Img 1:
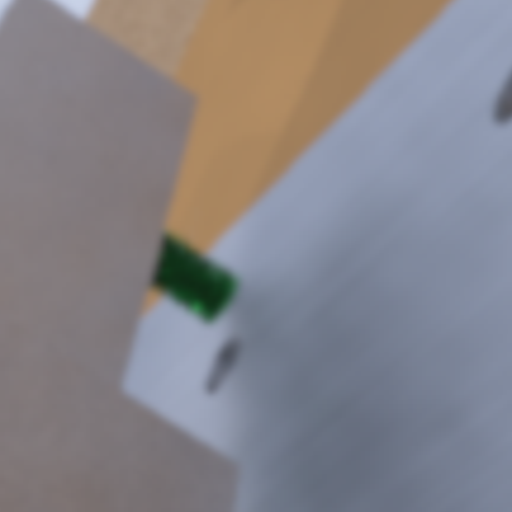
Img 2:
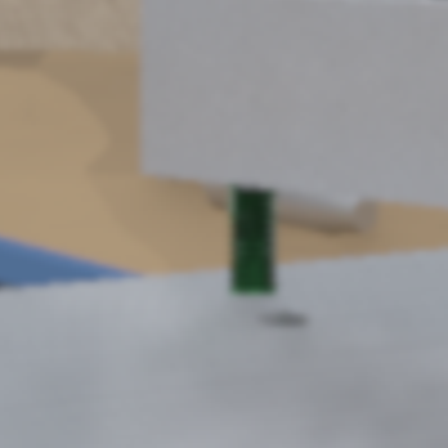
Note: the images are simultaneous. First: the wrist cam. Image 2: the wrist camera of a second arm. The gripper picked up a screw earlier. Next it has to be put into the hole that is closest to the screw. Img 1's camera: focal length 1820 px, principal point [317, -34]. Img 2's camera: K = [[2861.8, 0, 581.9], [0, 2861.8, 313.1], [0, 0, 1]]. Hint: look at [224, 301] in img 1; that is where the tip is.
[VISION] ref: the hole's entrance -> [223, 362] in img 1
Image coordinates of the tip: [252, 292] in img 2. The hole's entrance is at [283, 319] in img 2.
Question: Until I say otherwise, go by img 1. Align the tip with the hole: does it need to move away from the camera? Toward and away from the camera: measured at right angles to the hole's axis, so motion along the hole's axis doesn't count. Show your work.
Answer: Img 1: tip at [224, 301], hole at [223, 362]
Img 2: tip at [252, 292], hole at [283, 319]
Let g be the gap along the axis, d the offset away from img 1's camera, and s the offset downward in img 1
s ≈ -5.3 mm
In img 1 it looks 2.7 mm out along the axis: 0.96 g + 0.29 d = 2.7
In img 2 it looks -3.5 mm across the axis (right is positive): -0.98 d - 0.19 s = -3.5
Solving: g = 1.4 mm, d = 4.6 mm
Answer: No

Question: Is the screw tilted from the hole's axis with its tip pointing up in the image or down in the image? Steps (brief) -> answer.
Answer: Tip at [224, 301]
10 mm back along its center line: [141, 247]
If it were straight, that would be at [137, 256]
The difference has a component of 9.9 px up in the image
At about 10.26 px/mm, that's 9.9 / 10.26 = 1.0 mm
Its tail end leans asin(1.0 / 10) = 6° that way, so its tip points down in the image
Answer: Down

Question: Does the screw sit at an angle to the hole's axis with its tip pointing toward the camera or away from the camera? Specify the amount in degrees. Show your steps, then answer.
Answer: Tip at [224, 301]
10 mm back along its center line: [141, 247]
If it were straight, that would be at [137, 256]
The difference has a component of 1.0 px away from the camera
At about 2.24 px/mm, that's 1.0 / 2.24 = 0.4 mm
Its tail end leans asin(0.4 / 10) = 2° that way, so its tip points toward the camera
Answer: Toward, 2°

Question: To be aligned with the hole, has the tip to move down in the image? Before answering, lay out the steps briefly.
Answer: Tip at [224, 301], hole at [223, 362]
Gap along the axis ≈ 1.5 mm
Pushed straight in, it lands at [236, 307]
Its miss has a component of 54.5 px up in the image
Scale that way ≈ 10.32 px/mm
Offset = 54.5 / 10.32 = 5.3 mm
Answer: Yes
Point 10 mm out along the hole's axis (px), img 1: [134, 316]
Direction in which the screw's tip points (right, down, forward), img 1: [0.81, 0.57, 0.17]
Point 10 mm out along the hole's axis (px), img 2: [286, 232]
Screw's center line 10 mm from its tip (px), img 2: [253, 204]
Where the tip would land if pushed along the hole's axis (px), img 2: [252, 304]

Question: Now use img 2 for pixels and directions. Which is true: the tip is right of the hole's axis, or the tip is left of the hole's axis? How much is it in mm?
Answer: Left, 3.5 mm

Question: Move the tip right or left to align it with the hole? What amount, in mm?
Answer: Right, 3.5 mm
